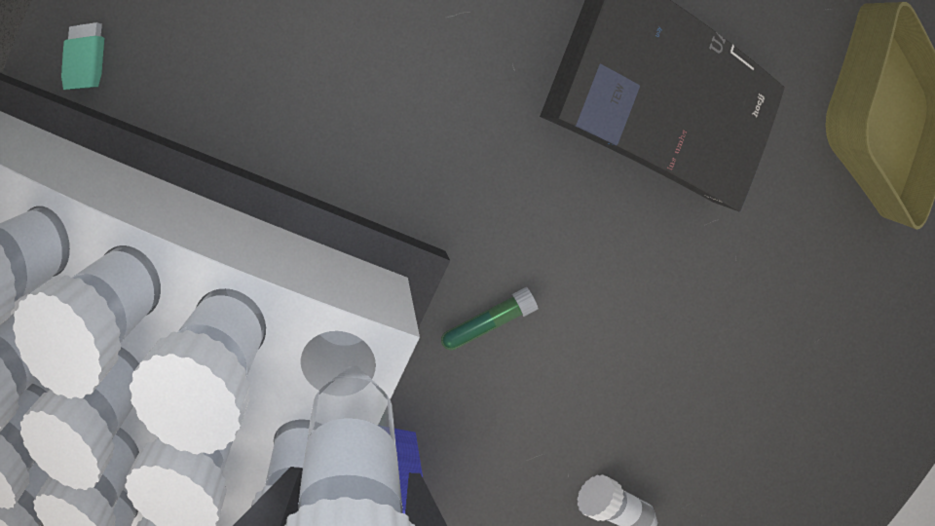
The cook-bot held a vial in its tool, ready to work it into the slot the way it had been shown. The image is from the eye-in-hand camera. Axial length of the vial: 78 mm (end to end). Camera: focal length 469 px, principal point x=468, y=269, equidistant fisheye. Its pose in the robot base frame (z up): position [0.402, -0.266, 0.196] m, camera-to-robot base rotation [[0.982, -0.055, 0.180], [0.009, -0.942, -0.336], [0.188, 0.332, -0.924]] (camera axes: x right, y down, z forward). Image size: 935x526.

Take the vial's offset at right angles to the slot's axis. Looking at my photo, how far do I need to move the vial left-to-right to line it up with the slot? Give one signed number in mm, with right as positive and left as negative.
-5 mm
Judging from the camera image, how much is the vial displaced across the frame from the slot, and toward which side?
5 mm toward the right
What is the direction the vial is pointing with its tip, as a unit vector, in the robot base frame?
[0.00, 0.00, -1.00]
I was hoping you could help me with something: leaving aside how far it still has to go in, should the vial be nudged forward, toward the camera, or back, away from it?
forward
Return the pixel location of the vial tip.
x=353, y=373
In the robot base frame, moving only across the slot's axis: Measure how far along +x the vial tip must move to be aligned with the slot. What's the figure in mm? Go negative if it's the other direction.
-5
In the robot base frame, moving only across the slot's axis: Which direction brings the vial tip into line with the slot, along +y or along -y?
+y
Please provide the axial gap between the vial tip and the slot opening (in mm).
0 mm
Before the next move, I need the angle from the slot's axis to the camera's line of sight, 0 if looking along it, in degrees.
31°
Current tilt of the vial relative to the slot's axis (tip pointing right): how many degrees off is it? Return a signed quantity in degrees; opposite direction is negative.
0
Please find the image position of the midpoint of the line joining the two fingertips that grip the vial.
x=356, y=480
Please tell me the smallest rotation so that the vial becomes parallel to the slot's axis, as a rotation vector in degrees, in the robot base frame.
[0, 0, 0]
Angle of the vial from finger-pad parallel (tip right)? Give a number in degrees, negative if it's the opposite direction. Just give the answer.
-9
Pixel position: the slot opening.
x=338, y=364
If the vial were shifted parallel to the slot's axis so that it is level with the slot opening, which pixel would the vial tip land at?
x=353, y=372
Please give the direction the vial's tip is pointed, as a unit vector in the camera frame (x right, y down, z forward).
[-0.19, -0.33, 0.92]
